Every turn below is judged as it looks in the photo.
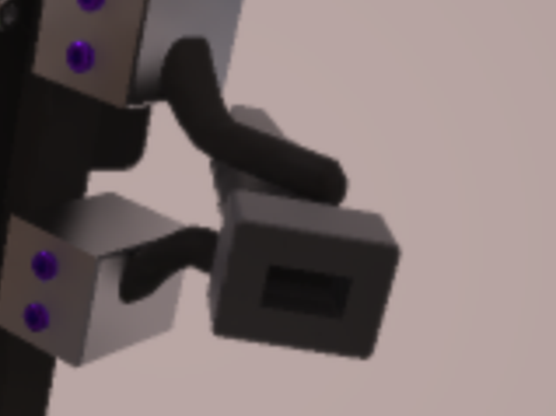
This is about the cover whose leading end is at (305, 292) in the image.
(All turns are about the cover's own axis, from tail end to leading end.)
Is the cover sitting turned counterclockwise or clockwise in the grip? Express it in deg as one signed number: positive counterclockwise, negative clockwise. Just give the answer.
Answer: 1
